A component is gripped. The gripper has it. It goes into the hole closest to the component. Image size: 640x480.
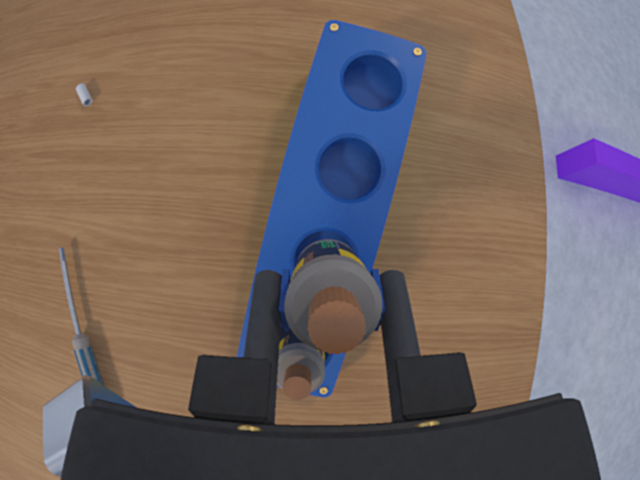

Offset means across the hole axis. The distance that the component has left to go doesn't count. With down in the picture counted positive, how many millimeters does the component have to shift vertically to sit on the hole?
4.2 mm
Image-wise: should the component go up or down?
Down
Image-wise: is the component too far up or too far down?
Too far up
